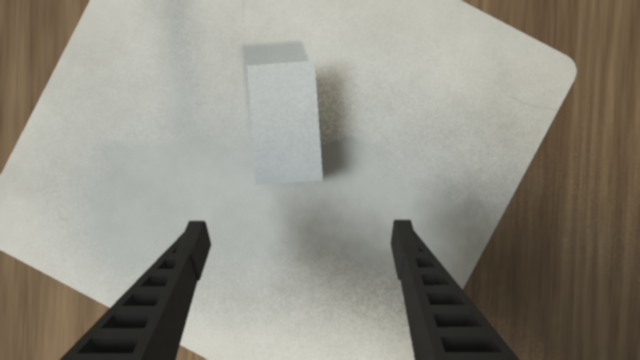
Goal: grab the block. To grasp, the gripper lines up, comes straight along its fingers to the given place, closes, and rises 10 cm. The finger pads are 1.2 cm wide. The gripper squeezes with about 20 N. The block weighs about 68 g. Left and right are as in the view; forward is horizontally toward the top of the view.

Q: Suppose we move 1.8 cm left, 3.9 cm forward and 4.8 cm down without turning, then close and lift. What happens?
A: It's held firmly, and lifts cleanly.

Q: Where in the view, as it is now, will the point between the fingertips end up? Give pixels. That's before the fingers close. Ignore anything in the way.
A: (272, 147)
